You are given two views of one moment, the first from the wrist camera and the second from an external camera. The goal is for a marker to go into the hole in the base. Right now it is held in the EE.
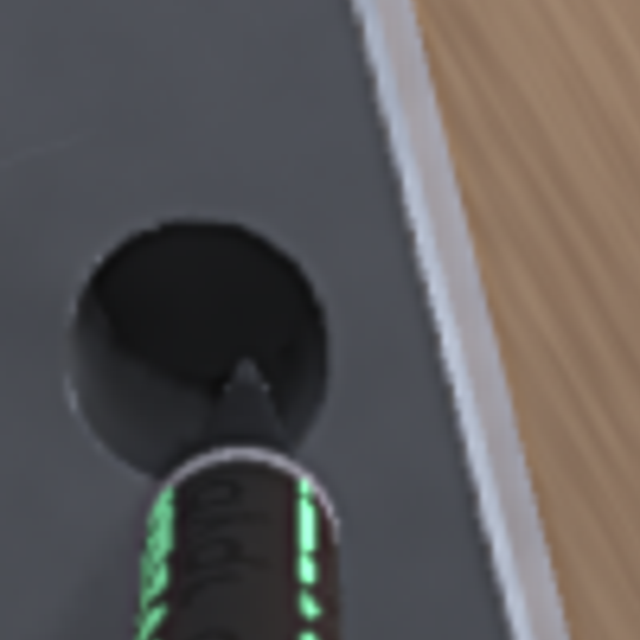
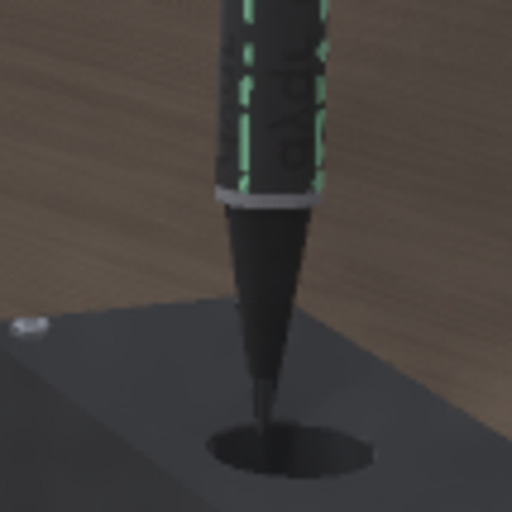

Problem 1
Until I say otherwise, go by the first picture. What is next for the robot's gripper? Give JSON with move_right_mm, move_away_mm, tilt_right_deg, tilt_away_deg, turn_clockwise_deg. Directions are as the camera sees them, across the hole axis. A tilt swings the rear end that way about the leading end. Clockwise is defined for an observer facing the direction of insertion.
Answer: {"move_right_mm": -3.4, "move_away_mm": -0.1, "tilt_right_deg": 0, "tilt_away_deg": -4, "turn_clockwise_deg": 0}
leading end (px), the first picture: (246, 367)
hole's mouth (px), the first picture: (196, 354)
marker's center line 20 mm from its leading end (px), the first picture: (242, 500)
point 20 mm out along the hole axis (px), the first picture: (187, 460)
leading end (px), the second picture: (262, 433)
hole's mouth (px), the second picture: (292, 448)
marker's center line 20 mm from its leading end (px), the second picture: (267, 250)
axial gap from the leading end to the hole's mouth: 0.2 cm
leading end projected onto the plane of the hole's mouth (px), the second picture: (261, 448)
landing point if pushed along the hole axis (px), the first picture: (246, 359)
